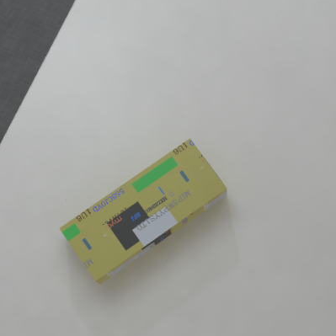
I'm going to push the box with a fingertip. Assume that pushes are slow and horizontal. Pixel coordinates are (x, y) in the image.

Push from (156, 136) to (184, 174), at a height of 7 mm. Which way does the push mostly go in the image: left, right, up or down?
down

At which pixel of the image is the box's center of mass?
(145, 211)

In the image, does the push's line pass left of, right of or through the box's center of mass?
Right of it

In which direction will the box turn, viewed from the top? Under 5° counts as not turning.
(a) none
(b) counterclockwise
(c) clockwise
c
